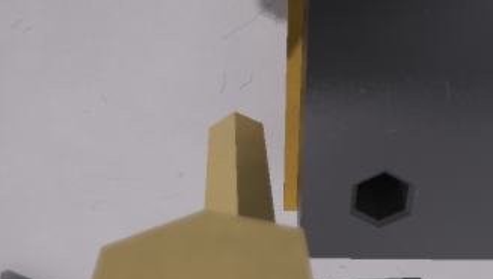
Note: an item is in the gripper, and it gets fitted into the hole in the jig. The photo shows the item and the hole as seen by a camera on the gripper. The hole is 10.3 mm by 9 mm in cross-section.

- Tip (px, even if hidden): x=237, y=139
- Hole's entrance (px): x=382, y=200
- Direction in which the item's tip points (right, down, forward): [-0.06, -0.51, 0.86]
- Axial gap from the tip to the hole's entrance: 2 mm
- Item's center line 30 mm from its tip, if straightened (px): x=225, y=258
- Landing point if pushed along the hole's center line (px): x=237, y=134

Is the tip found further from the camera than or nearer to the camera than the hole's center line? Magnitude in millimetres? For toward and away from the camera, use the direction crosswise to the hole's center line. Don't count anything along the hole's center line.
Nearer, 15 mm

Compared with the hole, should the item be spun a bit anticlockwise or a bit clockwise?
clockwise

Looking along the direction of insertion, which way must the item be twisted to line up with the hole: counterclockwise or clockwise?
clockwise

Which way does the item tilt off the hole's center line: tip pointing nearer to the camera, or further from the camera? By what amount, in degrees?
Further, 6°
